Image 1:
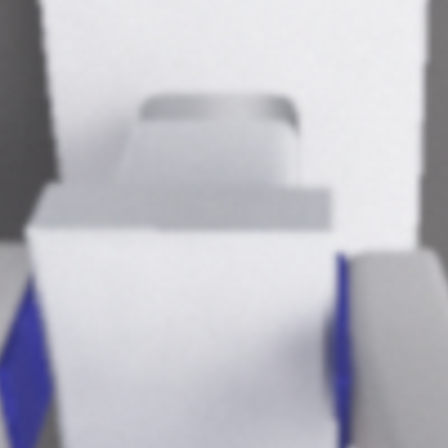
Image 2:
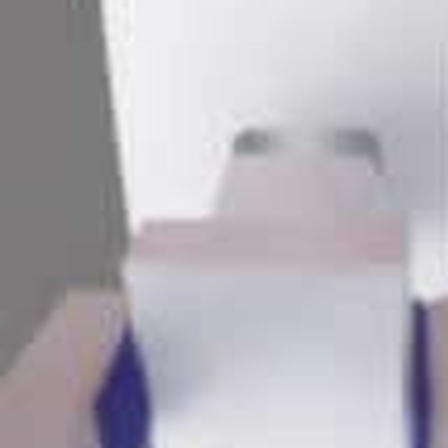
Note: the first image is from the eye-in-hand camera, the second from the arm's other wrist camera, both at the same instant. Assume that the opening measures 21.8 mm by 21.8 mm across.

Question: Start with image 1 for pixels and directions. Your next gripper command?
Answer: It's lined up and straight, so slide it straight in.
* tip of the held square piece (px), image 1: (216, 195)
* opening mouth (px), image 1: (220, 165)
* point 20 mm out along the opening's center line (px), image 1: (206, 240)
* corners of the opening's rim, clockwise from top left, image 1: (137, 92), (299, 92), (300, 234), (148, 232)
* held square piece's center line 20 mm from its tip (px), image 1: (201, 279)
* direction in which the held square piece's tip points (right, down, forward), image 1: [0.00, -0.39, 0.92]
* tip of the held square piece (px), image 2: (301, 225)
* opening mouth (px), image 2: (307, 196)
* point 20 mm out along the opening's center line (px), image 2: (294, 269)
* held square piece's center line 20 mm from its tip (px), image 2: (287, 306)
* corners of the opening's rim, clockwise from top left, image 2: (228, 128), (381, 128), (383, 260), (239, 259)
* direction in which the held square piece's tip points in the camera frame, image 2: [0.00, -0.42, 0.91]
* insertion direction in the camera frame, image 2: [0.00, -0.42, 0.91]
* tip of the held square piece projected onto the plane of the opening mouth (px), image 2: (306, 196)
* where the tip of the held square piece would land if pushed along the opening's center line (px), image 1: (221, 165)

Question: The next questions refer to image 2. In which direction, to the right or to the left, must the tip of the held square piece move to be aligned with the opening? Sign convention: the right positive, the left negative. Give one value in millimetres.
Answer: 0
